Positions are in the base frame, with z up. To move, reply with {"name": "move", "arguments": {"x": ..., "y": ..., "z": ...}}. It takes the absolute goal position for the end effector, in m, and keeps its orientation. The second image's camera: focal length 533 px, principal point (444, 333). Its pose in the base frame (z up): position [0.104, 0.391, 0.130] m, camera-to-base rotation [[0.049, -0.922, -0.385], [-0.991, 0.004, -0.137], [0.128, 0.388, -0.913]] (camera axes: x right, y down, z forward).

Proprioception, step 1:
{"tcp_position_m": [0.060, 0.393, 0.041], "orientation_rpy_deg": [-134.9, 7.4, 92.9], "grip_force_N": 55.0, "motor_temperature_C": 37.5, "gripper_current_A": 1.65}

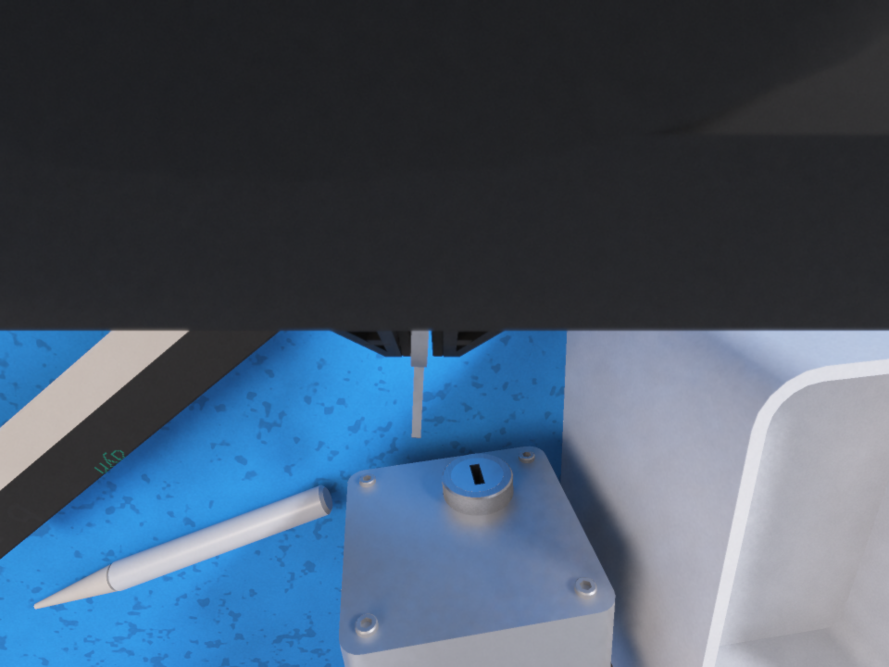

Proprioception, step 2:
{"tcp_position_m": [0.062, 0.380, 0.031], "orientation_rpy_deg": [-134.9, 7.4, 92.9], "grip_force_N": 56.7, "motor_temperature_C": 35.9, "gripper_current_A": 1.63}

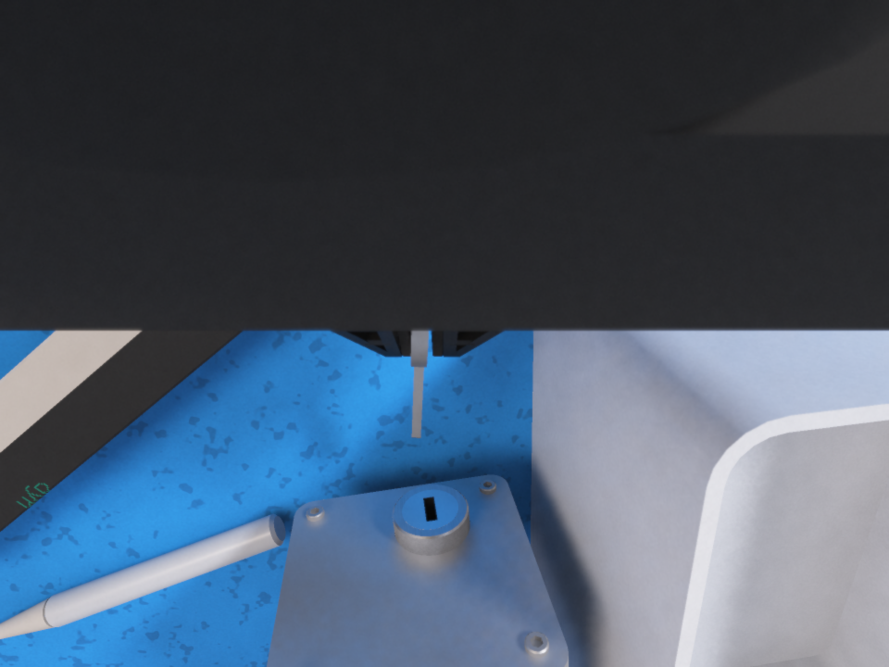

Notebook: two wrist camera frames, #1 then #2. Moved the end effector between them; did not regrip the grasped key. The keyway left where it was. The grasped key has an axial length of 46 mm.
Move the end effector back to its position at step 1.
{"name": "move", "arguments": {"x": 0.060, "y": 0.393, "z": 0.041}}
